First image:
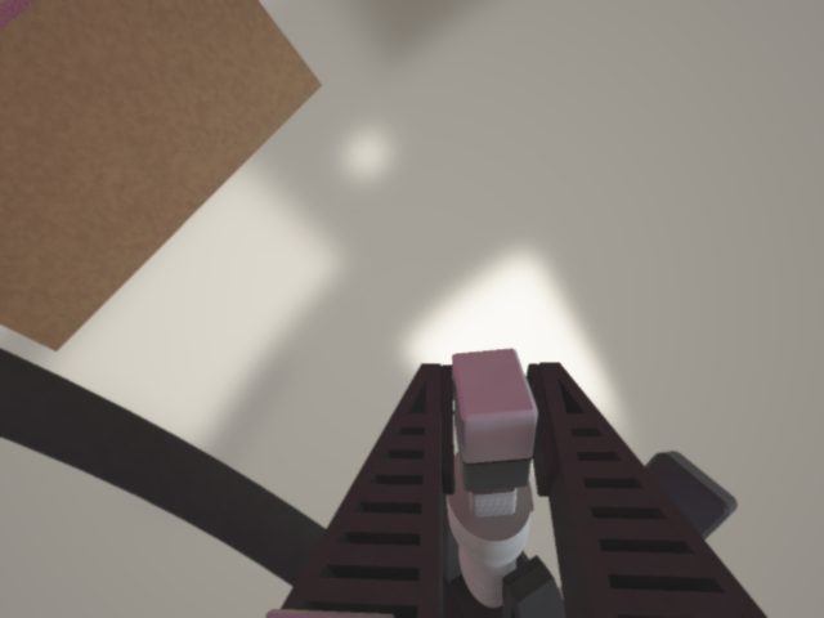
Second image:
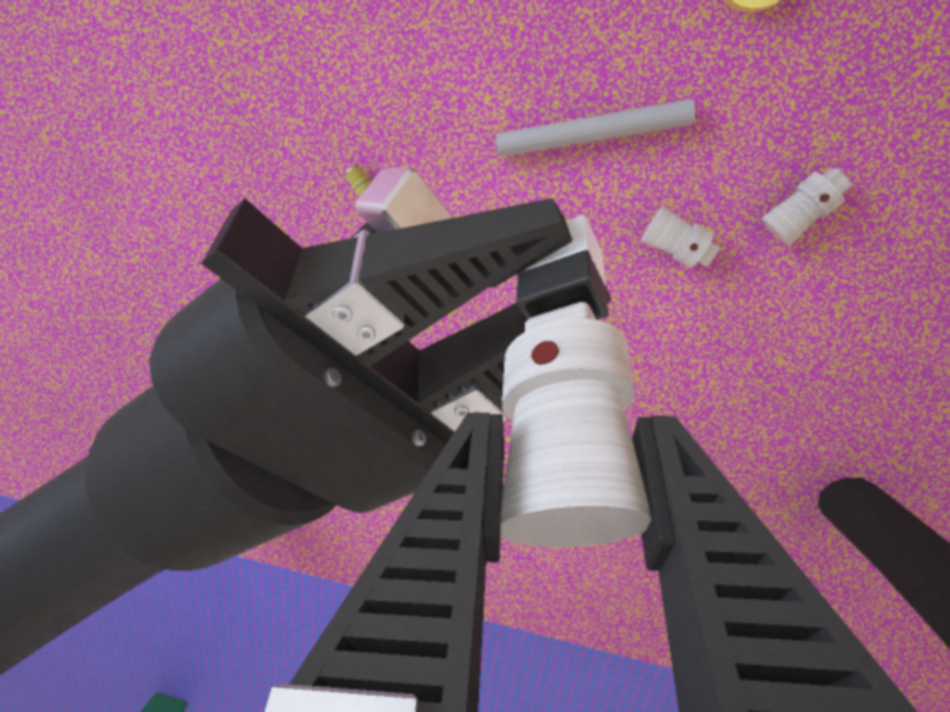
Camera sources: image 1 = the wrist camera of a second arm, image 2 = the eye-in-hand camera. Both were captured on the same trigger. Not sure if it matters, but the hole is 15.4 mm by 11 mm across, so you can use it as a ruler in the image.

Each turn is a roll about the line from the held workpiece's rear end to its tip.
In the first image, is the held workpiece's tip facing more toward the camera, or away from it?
toward
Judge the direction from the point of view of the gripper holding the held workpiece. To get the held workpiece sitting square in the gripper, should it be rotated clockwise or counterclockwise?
clockwise
